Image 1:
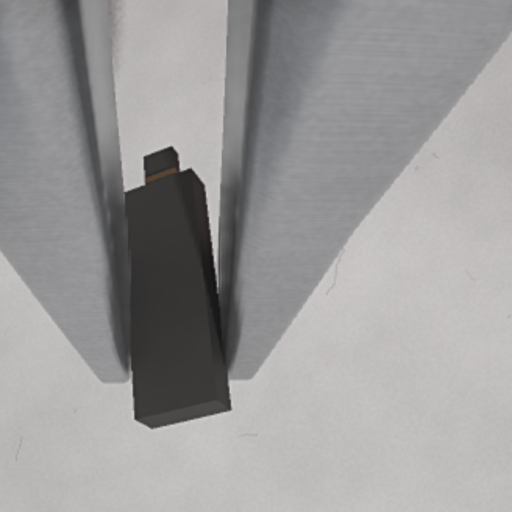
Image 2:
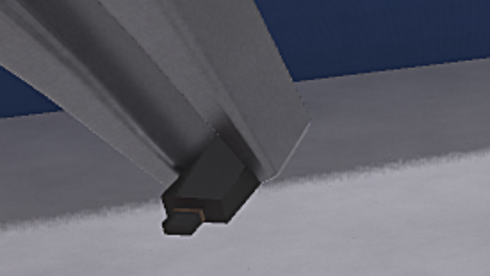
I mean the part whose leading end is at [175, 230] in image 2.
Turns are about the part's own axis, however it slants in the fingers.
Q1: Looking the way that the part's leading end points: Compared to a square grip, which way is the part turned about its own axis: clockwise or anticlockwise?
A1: anticlockwise
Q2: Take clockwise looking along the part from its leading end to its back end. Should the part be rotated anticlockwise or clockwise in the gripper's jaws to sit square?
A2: anticlockwise
